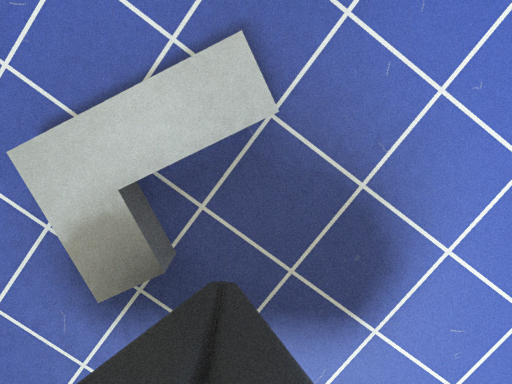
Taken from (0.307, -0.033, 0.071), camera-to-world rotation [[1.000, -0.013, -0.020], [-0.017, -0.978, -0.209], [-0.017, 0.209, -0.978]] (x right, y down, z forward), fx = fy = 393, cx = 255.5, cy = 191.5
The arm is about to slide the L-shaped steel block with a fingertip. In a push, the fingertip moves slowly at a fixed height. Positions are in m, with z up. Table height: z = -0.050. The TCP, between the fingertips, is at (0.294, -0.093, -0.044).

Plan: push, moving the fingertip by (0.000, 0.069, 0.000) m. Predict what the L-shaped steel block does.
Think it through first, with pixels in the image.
The push goes from (223, 301) to (213, 75).
In the image, it goes mostly up.
The center of mass is at (139, 161).
The push's line passes right of the center of mass.
Pushing up, right of the center of mass, turns it counterclockwise.
Answer: It slides, and turns counterclockwise by about 30° (seen from above).
